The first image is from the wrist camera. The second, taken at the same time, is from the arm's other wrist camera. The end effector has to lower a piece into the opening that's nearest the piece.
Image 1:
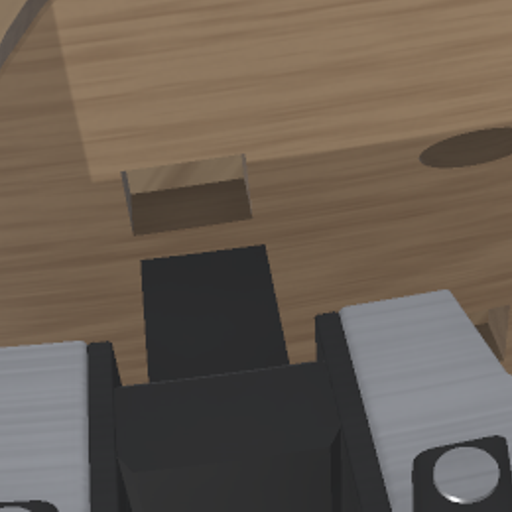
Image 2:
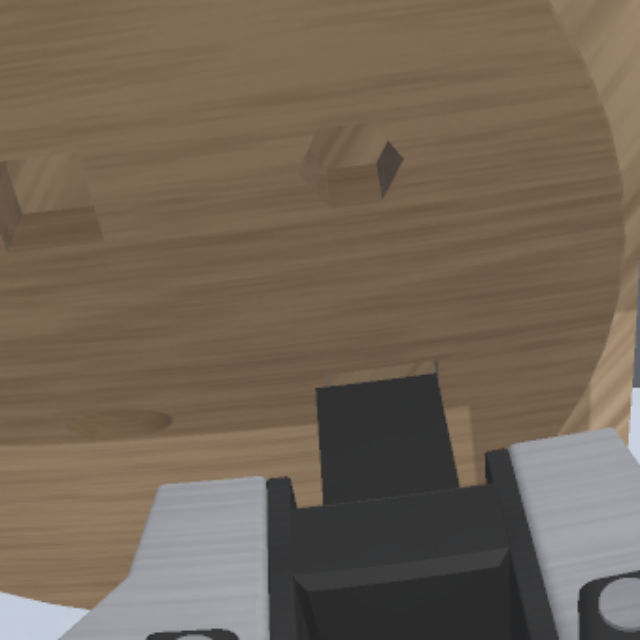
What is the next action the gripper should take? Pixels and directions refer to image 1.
Move the piece 0.6 mm left and 5.3 mm to the near side. Then guide it straight in.
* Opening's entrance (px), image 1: x=188, y=196
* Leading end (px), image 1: x=206, y=282
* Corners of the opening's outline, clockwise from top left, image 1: x=120, y=171, x=245, y=153, x=252, y=218, x=133, y=236
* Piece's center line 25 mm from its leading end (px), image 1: x=235, y=489
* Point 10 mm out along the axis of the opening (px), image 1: x=197, y=262
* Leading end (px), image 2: x=379, y=409
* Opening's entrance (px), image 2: x=384, y=395
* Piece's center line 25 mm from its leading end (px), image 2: x=407, y=609
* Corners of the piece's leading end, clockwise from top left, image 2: x=315, y=388, x=436, y=372, x=441, y=429, x=326, y=444
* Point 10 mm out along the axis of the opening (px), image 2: x=393, y=461
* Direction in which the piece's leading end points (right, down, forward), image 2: [-0.11, -0.43, 0.89]
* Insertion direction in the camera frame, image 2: [-0.10, -0.45, 0.89]
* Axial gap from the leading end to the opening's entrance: 7.4 mm
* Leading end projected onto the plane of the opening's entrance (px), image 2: x=374, y=362
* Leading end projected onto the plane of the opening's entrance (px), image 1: x=199, y=234
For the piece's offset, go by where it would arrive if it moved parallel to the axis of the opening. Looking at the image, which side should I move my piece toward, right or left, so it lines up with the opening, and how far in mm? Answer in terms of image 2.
Right, 0.7 mm
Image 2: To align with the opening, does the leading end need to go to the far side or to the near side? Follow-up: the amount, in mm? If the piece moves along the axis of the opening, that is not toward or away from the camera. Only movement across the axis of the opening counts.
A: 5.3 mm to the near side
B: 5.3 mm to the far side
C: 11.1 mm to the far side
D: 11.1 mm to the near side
B
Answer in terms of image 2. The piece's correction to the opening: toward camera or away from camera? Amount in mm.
Away from camera, 5.3 mm.
